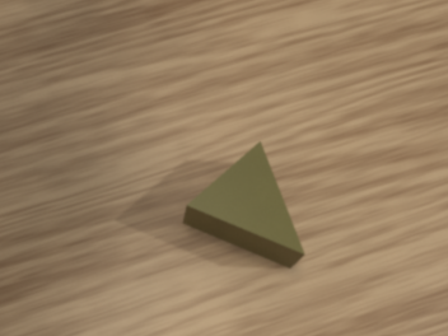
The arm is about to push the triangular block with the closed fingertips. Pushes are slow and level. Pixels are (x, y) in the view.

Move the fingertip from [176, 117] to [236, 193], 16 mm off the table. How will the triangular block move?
It slides along with almost no turn.
